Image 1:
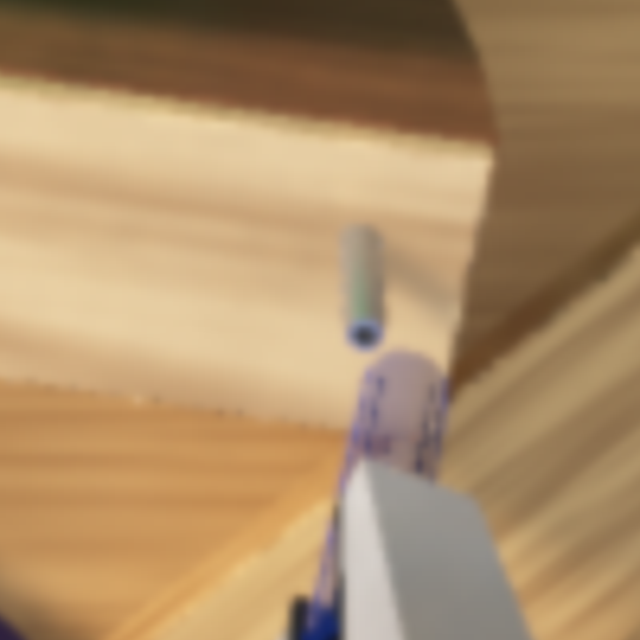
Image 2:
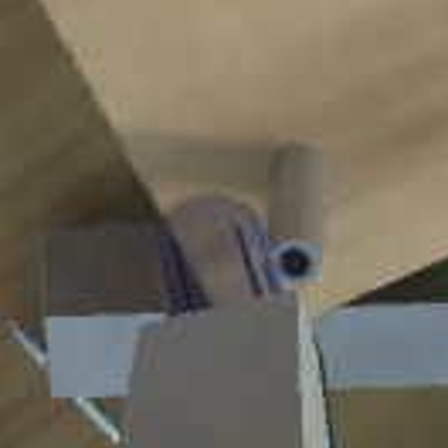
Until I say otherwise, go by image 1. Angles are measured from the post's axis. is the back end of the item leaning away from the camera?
no

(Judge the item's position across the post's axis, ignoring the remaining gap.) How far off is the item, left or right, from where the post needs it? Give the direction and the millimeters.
3.2 mm right

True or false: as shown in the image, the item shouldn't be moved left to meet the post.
False

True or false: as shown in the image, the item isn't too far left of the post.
True

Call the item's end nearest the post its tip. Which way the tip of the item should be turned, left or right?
It should be turned to the left.

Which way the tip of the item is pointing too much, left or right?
It points too much to the right.

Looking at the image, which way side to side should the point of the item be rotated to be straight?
Left

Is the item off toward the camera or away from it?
away
